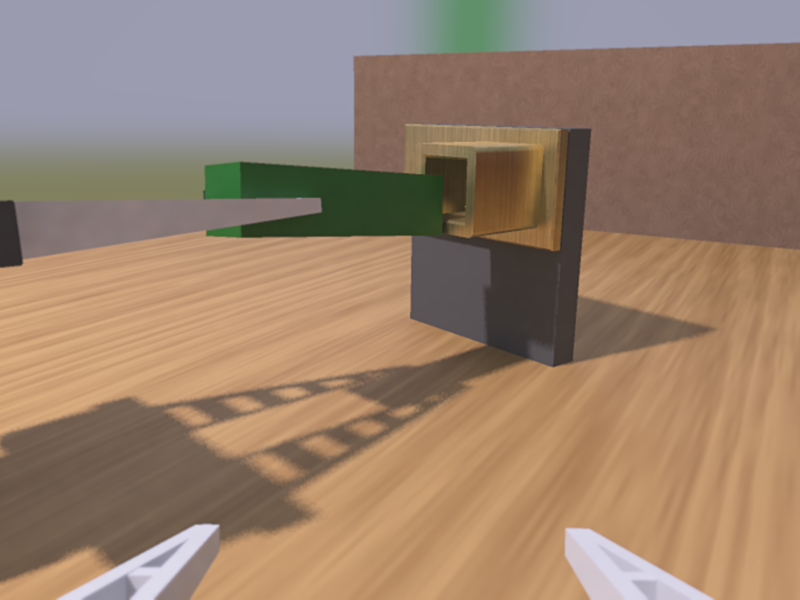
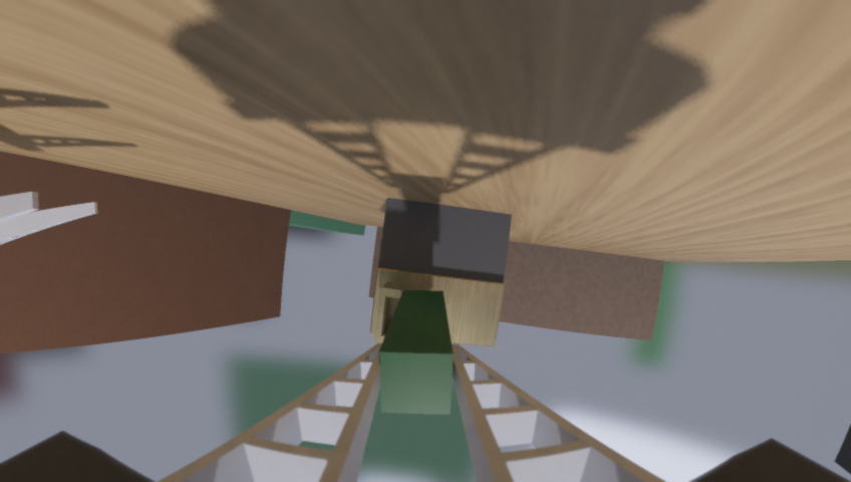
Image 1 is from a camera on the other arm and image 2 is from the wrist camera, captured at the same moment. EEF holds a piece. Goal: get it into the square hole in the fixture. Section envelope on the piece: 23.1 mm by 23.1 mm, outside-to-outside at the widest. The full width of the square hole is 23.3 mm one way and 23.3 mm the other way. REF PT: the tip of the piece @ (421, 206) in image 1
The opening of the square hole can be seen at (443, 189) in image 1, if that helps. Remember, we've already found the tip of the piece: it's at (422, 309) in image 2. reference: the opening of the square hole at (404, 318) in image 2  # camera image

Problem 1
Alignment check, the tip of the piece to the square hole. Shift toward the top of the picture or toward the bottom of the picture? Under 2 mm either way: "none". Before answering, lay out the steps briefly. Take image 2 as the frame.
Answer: Tip at (422, 309), square hole at (404, 318)
Gap along the axis ≈ 1.6 mm
Pushed straight in, it lands at (422, 308)
Its miss has a component of 10.0 px toward the top of the picture
Scale that way ≈ 1.65 px/mm
Offset = 10.0 / 1.65 = 6.1 mm
So: Down
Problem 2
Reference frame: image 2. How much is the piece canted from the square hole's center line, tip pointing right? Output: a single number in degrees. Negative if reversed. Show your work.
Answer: Tip at (422, 309)
50 mm back along its center line: (419, 341)
If it were straight, that would be at (424, 332)
The difference has a component of 4.6 px left
At about 2.33 px/mm, that's 4.6 / 2.33 = 2.0 mm
Its tail end leans asin(2.0 / 50) = 2° that way, so its tip points right
So: 2
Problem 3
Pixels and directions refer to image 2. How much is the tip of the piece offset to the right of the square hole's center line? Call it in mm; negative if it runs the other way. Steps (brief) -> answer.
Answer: Tip at (422, 309), square hole at (404, 318)
Gap along the axis ≈ 1.6 mm
Pushed straight in, it lands at (422, 308)
Its miss has a component of 18.8 px right
Scale that way ≈ 1.7 px/mm
Offset = 18.8 / 1.7 = 11.1 mm
So: 11.1
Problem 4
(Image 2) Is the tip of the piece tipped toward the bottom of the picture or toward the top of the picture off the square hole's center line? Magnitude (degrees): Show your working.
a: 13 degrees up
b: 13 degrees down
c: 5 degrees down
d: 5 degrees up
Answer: Tip at (422, 309)
50 mm back along its center line: (419, 341)
If it were straight, that would be at (424, 332)
The difference has a component of 10.1 px toward the bottom of the picture
At about 2.21 px/mm, that's 10.1 / 2.21 = 4.6 mm
Its tail end leans asin(4.6 / 50) = 5° that way, so its tip points toward the top of the picture
So: d
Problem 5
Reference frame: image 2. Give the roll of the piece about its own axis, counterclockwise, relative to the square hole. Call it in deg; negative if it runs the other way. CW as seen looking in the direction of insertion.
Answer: 7
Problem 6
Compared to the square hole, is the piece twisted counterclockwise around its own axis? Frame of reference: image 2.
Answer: Yes
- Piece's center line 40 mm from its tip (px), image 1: (341, 203)
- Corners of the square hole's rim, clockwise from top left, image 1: (423, 157), (465, 160), (463, 223), (422, 215)
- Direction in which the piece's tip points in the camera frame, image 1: [0.74, -0.07, 0.67]
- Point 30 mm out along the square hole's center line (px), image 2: (401, 332)
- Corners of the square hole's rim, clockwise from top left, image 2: (386, 297), (426, 302), (421, 340), (382, 334)
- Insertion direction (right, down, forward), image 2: [-0.01, 0.01, 1.00]
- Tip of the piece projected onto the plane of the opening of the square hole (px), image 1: (424, 205)
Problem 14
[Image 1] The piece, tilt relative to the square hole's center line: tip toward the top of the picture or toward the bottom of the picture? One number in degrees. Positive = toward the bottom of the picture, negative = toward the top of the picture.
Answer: 5
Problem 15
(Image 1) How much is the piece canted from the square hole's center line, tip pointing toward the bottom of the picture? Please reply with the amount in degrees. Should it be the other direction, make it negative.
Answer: 5
